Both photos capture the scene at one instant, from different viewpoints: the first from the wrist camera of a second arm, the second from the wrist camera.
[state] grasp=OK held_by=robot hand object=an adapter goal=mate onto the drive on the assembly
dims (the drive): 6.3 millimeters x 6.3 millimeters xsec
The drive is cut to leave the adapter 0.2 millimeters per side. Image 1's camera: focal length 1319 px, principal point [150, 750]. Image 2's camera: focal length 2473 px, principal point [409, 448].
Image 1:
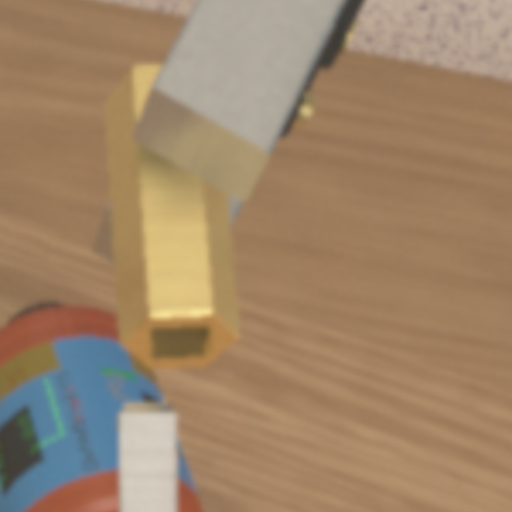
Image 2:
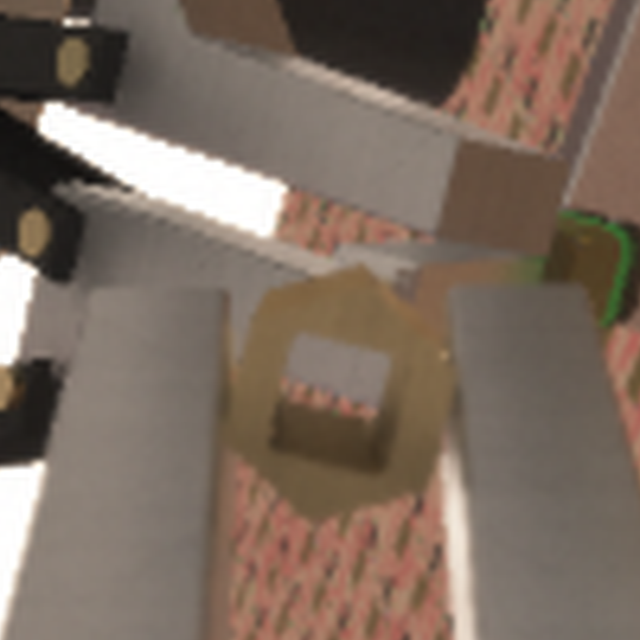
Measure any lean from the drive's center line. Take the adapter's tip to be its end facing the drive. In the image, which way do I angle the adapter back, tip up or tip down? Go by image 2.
Tip down

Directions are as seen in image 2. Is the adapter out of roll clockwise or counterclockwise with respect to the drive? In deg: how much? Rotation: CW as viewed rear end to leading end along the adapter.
0 degrees

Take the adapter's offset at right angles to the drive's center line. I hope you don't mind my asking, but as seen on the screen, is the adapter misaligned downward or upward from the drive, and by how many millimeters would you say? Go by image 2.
Downward, 4 mm

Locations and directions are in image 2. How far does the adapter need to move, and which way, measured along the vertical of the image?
4 mm toward the top

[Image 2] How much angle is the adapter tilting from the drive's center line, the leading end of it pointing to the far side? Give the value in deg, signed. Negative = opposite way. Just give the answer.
+16

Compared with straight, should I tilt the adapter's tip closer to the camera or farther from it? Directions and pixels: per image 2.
Closer to the camera.
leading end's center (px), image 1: [180, 342]
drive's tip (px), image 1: [146, 405]
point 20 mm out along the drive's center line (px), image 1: [145, 222]
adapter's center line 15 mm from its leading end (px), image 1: [171, 224]
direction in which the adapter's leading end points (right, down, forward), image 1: [0.06, 0.97, -0.22]
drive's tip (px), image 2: [364, 297]
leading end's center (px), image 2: [339, 360]
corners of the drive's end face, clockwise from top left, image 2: [338, 252], [408, 271], [390, 342], [322, 323]
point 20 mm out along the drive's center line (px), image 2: [280, 309]
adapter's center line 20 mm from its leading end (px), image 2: [339, 386]
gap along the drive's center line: 7 mm
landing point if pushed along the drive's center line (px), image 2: [367, 354]
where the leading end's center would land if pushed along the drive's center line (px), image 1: [180, 407]

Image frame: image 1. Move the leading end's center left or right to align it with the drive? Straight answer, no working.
left

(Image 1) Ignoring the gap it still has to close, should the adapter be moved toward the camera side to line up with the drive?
Yes

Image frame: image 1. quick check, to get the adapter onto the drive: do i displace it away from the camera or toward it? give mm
toward the camera, 1 mm
